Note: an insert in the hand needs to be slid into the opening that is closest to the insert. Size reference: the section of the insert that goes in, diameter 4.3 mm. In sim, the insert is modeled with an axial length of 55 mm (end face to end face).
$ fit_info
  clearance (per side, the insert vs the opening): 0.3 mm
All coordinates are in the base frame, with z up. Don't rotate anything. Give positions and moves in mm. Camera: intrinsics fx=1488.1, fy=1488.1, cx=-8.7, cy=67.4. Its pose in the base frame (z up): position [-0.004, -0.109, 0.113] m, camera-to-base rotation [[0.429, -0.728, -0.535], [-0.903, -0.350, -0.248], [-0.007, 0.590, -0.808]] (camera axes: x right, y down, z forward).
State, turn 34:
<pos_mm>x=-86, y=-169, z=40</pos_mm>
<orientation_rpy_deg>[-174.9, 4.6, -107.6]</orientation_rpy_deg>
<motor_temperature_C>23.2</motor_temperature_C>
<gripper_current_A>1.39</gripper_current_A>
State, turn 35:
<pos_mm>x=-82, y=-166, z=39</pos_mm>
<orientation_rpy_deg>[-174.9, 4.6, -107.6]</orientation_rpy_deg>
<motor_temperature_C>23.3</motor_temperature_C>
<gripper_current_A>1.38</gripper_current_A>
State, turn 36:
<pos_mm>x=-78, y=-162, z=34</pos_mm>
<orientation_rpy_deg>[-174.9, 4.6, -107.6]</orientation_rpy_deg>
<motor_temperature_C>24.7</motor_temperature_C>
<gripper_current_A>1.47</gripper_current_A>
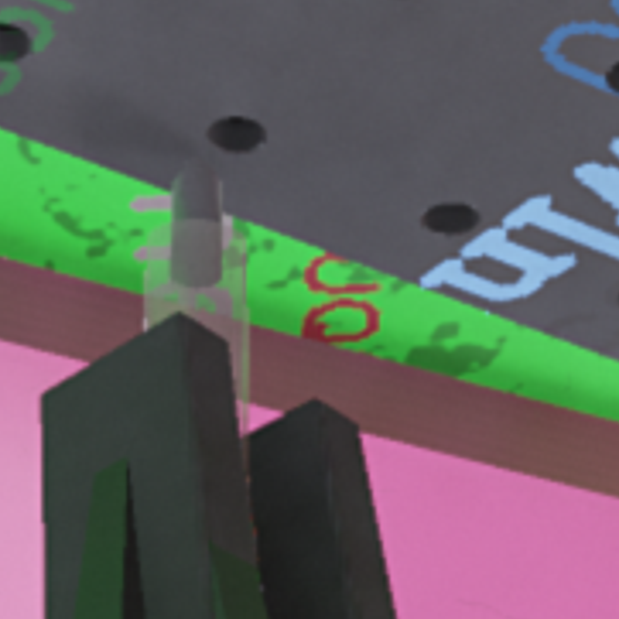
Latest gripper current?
1.47 A

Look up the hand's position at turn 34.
x=-86, y=-169, z=40

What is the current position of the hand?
x=-78, y=-162, z=34

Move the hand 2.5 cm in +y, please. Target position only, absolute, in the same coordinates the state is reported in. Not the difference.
x=-78, y=-137, z=34
